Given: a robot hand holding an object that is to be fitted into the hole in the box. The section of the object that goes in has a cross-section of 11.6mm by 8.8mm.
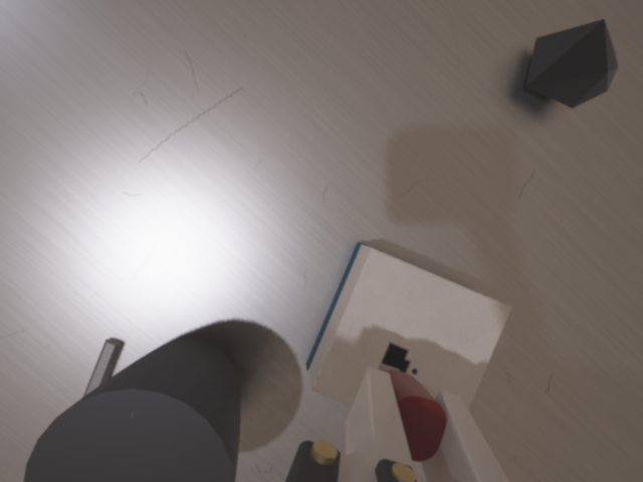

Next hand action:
Swing the object's tail end 2° down in the image, pivoting on its tip. Turn it 4° clockwise, as seen from its tail end. Shift the object 5.4 mm right and 3.5 mm up in the image. Then slide it straight in.
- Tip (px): (382, 382)
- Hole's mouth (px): (392, 362)
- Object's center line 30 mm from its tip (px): (407, 415)
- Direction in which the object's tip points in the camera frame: [-0.09, 0.00, 1.00]
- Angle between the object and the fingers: 15°
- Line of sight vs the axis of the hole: 21°
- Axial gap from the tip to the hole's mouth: 10.0 mm
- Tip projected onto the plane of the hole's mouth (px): (377, 372)
